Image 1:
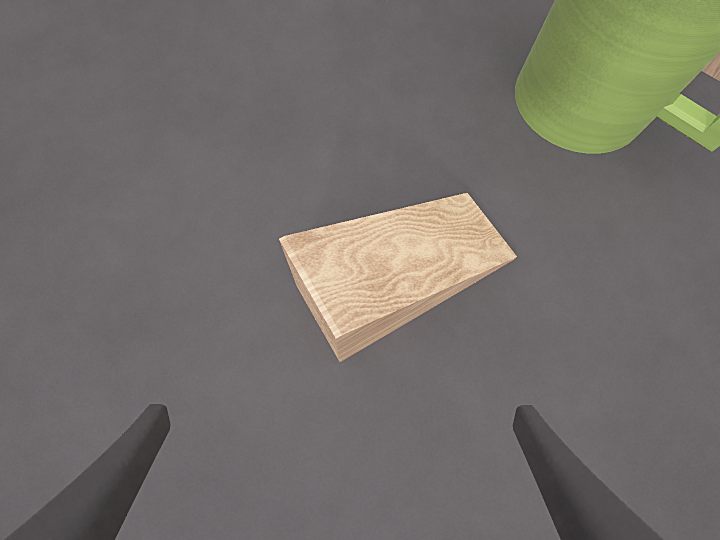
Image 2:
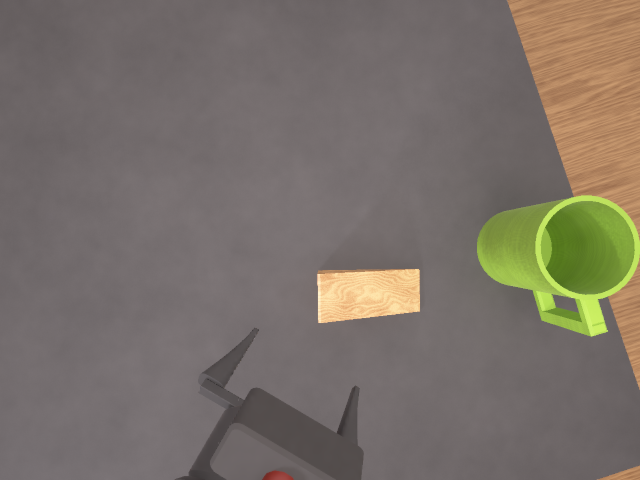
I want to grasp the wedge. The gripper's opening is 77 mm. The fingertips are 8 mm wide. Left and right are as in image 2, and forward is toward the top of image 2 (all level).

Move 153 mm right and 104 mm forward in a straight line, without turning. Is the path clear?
No.
